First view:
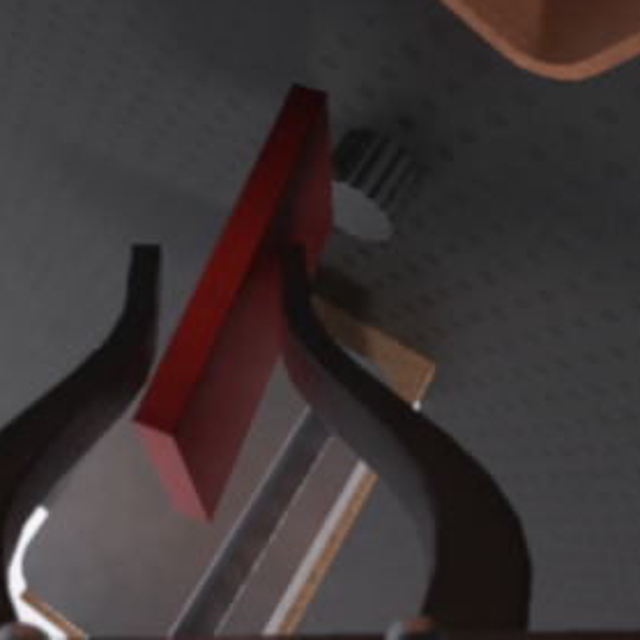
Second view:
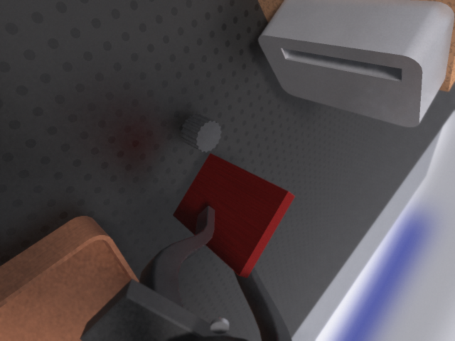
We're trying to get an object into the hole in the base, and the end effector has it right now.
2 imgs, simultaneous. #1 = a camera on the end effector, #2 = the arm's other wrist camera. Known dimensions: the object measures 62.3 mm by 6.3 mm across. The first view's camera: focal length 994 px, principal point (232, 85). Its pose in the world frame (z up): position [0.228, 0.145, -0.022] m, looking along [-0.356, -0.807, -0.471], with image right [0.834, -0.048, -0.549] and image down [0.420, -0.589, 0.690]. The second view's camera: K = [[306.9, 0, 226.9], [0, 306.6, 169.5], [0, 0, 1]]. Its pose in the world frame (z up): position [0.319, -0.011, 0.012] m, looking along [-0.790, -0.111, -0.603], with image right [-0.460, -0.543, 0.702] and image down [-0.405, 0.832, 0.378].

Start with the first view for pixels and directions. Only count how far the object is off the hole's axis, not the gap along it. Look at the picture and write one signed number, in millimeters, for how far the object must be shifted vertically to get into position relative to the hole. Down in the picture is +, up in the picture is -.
+14 mm
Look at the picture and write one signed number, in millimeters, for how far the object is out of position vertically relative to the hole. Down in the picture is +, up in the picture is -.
-14 mm
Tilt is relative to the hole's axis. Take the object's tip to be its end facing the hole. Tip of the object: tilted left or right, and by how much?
Right by 3°
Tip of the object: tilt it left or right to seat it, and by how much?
Left by 3°
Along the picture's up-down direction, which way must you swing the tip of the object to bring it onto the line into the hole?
Upward
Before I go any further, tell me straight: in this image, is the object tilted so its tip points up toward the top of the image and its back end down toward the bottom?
No
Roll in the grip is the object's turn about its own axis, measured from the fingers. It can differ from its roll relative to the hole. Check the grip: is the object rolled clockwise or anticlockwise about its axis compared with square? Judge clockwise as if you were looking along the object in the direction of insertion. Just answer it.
clockwise
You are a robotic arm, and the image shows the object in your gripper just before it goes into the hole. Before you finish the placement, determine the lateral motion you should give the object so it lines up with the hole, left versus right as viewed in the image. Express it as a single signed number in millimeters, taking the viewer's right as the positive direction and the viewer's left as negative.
-3 mm
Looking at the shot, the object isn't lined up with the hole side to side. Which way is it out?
Right
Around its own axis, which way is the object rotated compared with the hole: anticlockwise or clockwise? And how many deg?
anticlockwise, 11°
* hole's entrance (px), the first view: (259, 522)
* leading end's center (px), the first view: (262, 354)
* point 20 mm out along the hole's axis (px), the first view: (256, 501)
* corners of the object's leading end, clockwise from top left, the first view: (304, 213), (333, 221), (210, 525), (176, 511)
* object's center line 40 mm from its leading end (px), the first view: (241, 247)
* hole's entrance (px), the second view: (335, 63)
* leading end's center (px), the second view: (247, 171)
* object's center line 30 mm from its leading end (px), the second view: (217, 221)
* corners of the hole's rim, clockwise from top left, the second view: (281, 48), (400, 69), (400, 80), (286, 58)
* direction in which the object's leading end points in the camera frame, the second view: [0.51, -0.86, 0.05]
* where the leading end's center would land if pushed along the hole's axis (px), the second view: (315, 66)
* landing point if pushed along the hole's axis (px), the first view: (268, 460)
